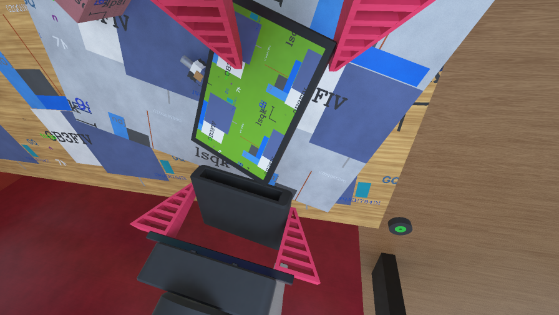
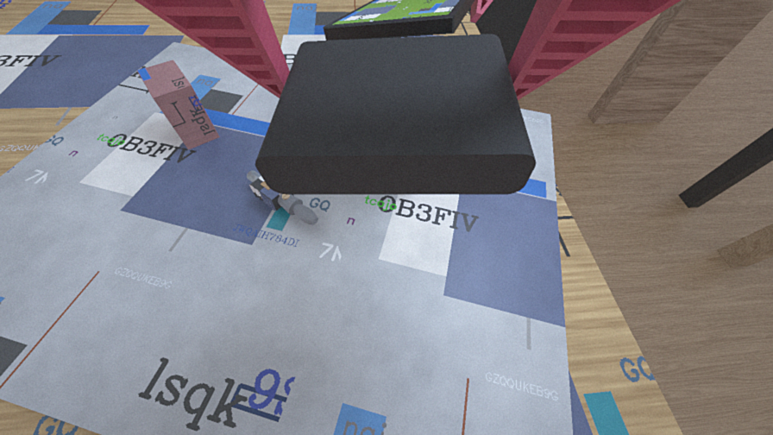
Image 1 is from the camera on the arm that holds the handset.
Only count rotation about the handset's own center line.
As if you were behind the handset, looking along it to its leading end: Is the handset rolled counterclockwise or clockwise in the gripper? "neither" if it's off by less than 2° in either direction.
clockwise
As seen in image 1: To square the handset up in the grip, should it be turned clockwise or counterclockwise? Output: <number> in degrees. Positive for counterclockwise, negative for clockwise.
22
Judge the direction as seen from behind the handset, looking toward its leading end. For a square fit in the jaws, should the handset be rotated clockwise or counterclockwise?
counterclockwise
